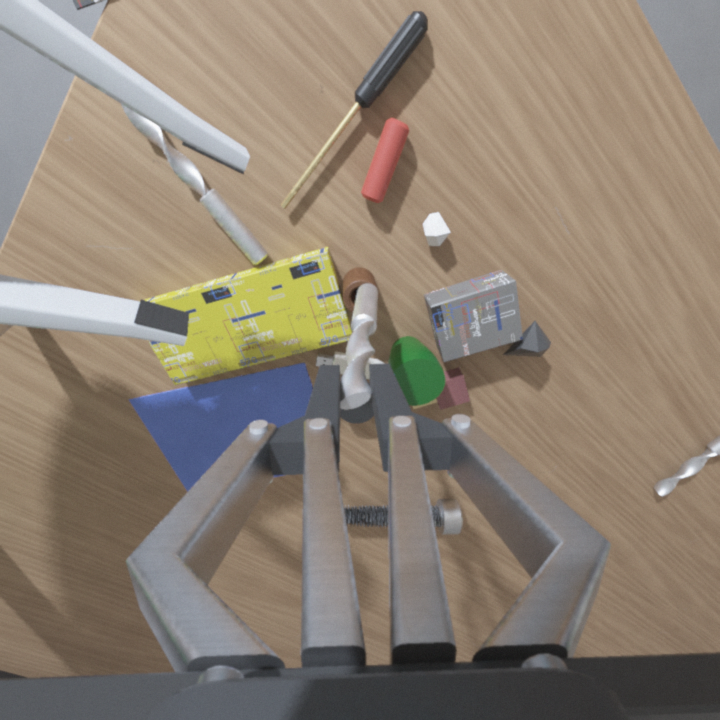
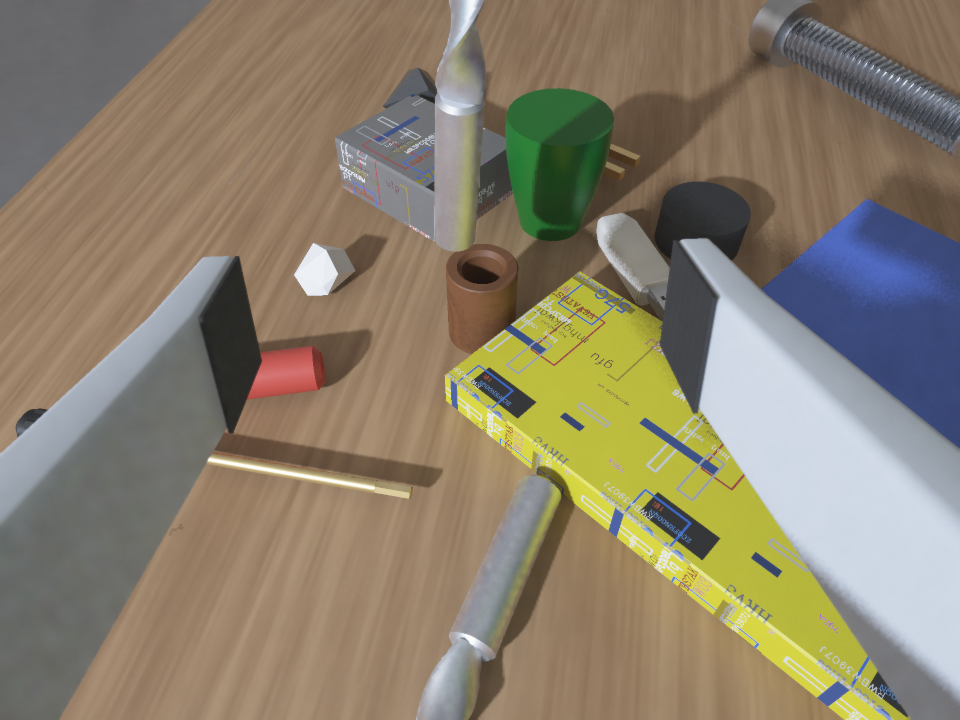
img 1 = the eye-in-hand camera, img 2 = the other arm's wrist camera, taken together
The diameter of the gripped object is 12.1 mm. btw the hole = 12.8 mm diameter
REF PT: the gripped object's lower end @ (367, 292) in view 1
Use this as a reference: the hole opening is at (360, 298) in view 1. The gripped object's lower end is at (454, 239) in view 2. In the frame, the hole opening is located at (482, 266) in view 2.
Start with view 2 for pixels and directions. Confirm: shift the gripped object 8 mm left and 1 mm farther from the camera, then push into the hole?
Not yet. That move goes the wrong way. Swing the gripped object's rear end 3 deg left and 5 deg farther from the camera, pivoting on its leading end. Move the gripped object 8 mm right and 1 mm farther from the camera. Then slide it straight in.
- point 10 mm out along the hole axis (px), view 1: (361, 303)
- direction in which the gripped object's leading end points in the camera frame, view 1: [0.08, -0.50, 0.86]
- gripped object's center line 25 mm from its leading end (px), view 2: (457, 172)
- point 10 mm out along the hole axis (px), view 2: (482, 241)
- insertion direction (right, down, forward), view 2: [0.00, 0.65, 0.76]
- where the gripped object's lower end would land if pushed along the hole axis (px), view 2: (455, 268)
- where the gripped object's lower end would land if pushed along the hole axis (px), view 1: (366, 286)
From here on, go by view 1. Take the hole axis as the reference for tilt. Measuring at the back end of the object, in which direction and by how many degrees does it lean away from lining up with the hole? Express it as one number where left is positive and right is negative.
+6°
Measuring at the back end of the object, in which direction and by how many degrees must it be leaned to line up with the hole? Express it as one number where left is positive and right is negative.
-6°
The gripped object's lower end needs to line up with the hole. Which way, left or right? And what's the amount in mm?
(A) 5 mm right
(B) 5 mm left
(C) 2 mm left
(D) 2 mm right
B
